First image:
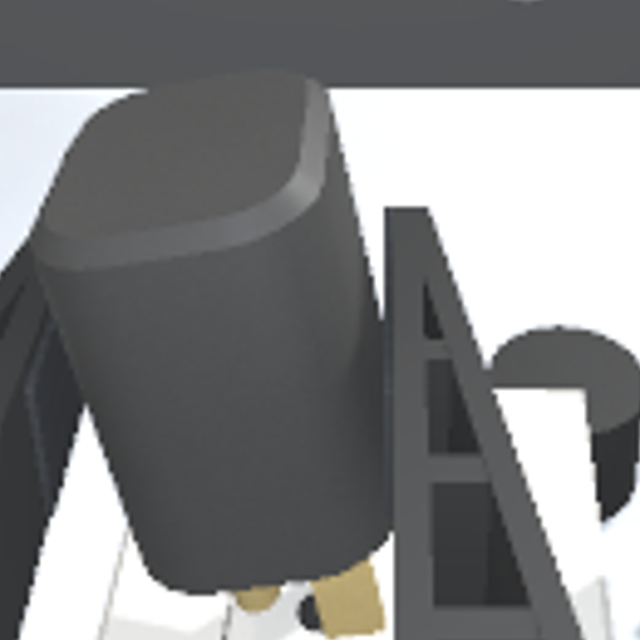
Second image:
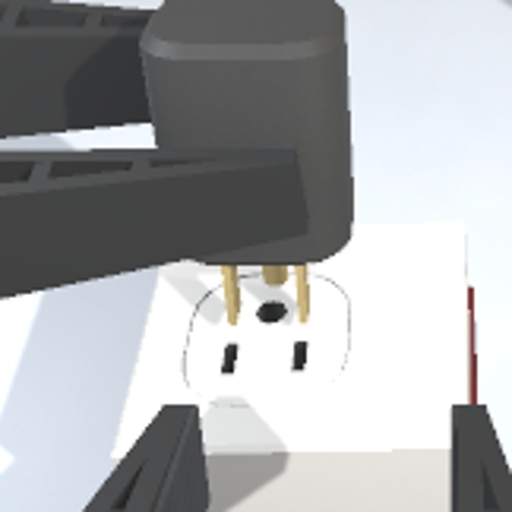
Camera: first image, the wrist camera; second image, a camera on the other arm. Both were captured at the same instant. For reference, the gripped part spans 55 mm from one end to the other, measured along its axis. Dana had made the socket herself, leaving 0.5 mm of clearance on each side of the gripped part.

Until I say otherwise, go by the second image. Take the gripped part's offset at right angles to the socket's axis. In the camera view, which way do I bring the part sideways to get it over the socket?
To the left
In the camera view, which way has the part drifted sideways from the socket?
To the right
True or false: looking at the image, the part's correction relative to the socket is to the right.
False
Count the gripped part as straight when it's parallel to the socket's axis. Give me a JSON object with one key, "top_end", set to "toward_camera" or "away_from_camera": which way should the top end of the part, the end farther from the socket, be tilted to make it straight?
{"top_end": "toward_camera"}
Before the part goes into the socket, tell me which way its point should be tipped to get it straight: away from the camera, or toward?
Away
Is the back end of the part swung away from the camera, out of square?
Yes
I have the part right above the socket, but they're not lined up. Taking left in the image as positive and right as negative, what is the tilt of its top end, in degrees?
-6°
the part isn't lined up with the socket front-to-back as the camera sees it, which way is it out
back, away from the camera
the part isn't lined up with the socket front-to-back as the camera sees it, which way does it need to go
forward, toward the camera
